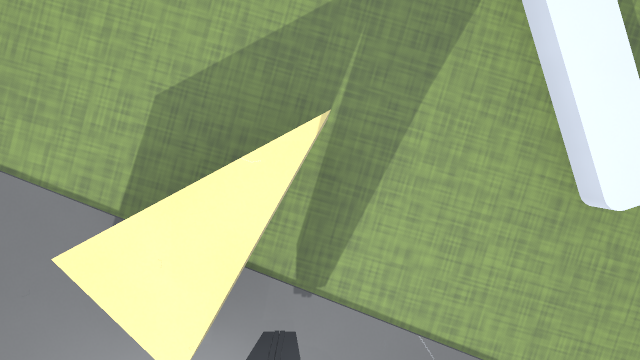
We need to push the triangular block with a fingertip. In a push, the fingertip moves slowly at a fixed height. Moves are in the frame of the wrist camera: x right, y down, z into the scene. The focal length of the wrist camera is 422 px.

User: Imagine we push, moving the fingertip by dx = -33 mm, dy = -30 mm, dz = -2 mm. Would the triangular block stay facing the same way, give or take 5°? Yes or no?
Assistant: No

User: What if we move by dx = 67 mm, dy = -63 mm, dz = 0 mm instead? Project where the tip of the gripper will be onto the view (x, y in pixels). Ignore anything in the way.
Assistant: (484, 161)

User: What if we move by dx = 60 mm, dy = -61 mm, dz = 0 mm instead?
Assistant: (461, 166)
